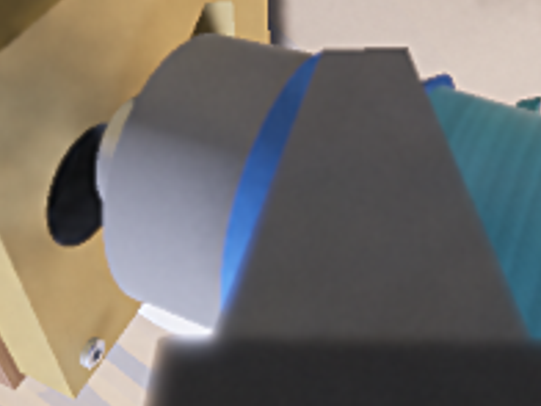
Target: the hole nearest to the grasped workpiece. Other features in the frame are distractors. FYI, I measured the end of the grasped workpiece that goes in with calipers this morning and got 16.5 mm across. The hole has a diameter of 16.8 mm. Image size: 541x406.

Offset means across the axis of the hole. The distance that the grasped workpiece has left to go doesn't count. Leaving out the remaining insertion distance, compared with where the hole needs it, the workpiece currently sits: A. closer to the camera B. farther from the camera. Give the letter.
B

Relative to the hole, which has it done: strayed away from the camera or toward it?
away

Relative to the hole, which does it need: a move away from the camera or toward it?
toward

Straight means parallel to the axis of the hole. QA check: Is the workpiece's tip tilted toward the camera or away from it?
The tip is tilted 3.6° away from the camera.

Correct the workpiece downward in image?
Yes

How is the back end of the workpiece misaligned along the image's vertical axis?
Tilted up

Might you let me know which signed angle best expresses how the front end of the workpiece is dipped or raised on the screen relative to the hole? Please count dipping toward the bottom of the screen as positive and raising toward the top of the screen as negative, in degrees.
+2.7°
